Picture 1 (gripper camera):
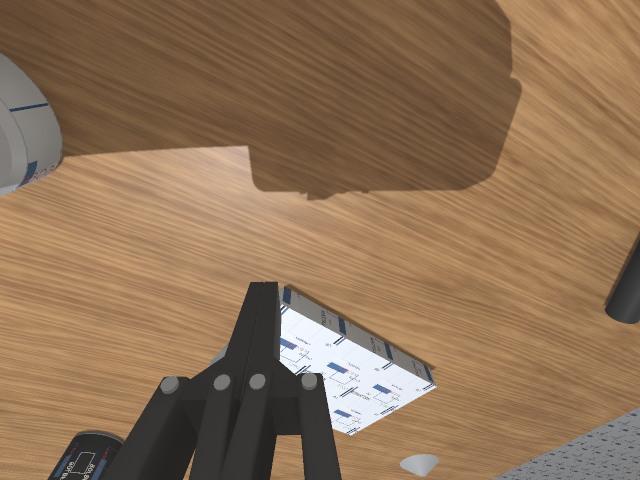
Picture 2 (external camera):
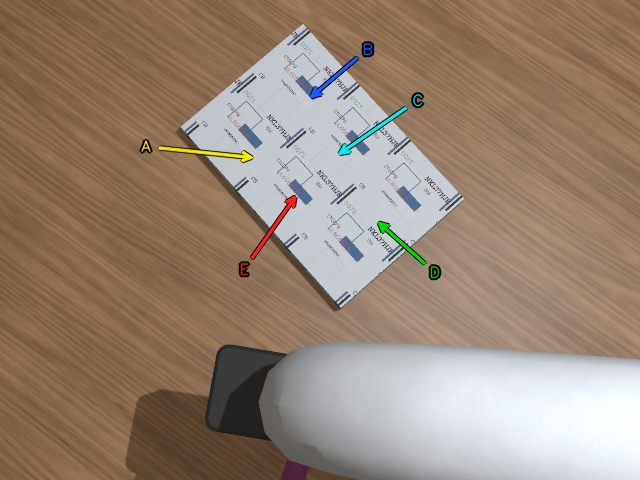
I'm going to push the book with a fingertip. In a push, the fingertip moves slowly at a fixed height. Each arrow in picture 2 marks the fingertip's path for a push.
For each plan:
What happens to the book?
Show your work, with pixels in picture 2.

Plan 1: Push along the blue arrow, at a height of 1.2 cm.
Center of mass: (321, 165)
Path: (356, 58) to (312, 96)
Looking along the push, its line passes 5.2 cm right of the center of mass.
Pushing on the right turns it counterclockwise.
Answer: It slides, and turns counterclockwise by about 15° (seen from above).
